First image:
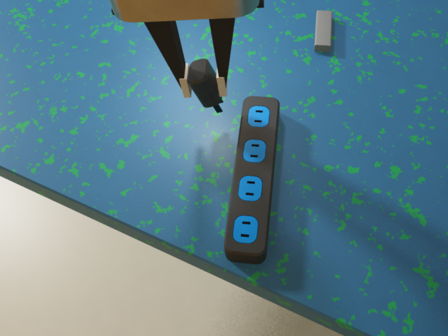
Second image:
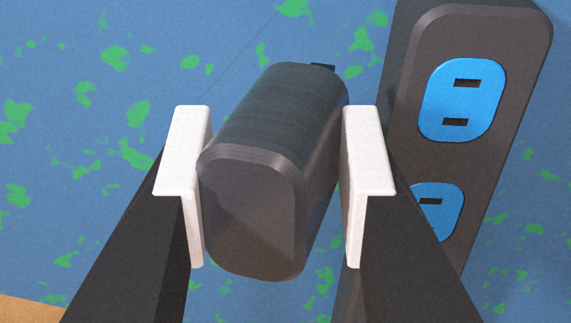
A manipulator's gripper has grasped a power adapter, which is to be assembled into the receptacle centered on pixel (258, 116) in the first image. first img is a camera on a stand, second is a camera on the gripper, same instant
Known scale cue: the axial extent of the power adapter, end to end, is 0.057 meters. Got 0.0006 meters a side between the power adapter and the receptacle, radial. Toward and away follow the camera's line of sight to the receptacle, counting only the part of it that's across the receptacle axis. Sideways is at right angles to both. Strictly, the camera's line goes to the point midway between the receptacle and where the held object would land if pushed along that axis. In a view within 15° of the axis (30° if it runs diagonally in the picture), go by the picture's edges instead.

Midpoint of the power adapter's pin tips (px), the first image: [220, 107]
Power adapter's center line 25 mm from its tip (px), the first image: [210, 91]
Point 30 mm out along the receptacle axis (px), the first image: [258, 97]
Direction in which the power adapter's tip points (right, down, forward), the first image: [0.38, 0.54, 0.75]
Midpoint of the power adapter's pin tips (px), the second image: [322, 87]
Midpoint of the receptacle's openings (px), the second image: [461, 102]
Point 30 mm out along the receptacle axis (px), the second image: [497, 168]
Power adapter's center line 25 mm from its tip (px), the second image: [296, 135]
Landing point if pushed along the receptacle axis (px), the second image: [321, 80]
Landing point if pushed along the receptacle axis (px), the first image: [220, 109]
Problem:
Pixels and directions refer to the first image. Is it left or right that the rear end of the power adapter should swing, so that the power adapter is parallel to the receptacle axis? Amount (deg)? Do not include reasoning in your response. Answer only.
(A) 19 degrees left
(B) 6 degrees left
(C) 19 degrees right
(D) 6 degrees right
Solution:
C
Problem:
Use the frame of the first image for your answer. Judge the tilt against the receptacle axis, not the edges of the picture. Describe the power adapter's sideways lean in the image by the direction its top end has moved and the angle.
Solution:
Left, 19°
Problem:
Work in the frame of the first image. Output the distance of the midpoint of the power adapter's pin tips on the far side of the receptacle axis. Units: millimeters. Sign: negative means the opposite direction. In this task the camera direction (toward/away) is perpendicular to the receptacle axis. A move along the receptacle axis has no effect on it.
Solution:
11
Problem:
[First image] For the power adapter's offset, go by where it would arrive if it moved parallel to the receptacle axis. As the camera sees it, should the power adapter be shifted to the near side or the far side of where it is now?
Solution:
the near side
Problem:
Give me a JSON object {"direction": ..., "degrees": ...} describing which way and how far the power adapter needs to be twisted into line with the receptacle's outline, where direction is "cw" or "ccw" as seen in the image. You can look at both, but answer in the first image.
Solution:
{"direction": "cw", "degrees": 5}
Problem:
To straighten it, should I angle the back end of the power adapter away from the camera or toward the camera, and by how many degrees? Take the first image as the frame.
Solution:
Toward the camera, 4 degrees
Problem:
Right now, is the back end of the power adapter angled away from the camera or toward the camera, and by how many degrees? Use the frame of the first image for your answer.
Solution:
Away from the camera, 4 degrees
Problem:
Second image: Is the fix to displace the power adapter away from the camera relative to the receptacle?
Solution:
Yes
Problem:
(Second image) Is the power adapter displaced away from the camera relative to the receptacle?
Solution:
No
